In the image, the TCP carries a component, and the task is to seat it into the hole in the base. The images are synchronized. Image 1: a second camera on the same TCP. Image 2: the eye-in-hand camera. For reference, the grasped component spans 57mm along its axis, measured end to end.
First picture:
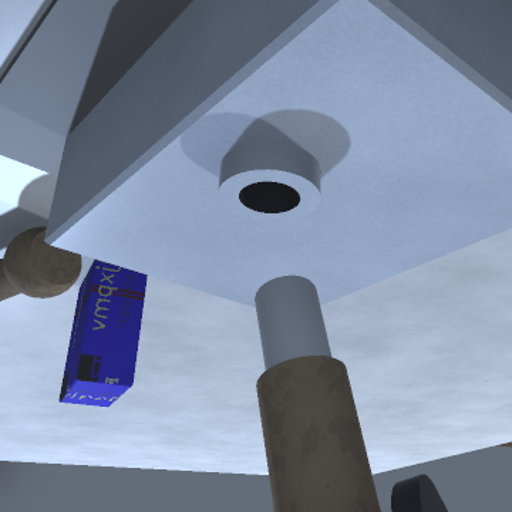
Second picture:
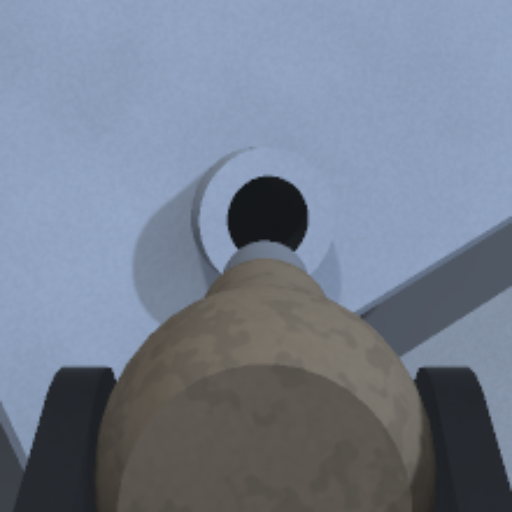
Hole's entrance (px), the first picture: (269, 198)
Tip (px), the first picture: (285, 293)
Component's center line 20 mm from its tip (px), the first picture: (305, 398)
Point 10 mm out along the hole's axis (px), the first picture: (267, 242)
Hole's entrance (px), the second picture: (268, 218)
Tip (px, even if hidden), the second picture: (265, 285)
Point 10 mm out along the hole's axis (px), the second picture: (286, 224)
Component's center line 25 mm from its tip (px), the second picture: (265, 354)
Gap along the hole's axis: 23.9 mm
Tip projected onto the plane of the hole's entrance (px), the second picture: (223, 261)
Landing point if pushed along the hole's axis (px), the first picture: (288, 176)
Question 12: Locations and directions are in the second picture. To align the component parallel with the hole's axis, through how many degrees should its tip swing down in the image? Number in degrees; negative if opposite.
7
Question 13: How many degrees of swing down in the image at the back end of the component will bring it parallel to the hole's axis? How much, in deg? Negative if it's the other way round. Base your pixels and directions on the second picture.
-7
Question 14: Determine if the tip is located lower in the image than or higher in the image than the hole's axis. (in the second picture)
Lower
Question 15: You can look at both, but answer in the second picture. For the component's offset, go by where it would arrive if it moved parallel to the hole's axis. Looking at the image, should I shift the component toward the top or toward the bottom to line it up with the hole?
Shift it toward the top of the image.
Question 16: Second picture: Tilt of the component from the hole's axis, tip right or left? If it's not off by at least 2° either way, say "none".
Right
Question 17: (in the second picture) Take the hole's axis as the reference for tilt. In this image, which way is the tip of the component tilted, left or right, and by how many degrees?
Right, 14 degrees
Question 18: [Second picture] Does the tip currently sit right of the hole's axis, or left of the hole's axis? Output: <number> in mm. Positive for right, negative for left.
-6.6
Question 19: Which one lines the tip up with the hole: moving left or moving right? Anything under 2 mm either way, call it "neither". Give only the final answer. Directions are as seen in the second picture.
Right
